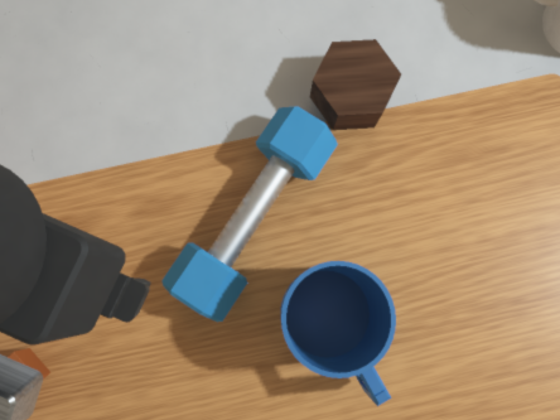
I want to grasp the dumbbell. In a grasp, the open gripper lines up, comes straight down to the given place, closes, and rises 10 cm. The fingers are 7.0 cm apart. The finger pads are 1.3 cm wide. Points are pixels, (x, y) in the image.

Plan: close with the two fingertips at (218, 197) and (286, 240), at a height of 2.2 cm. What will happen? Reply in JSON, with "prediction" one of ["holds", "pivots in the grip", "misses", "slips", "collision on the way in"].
{"prediction": "holds"}
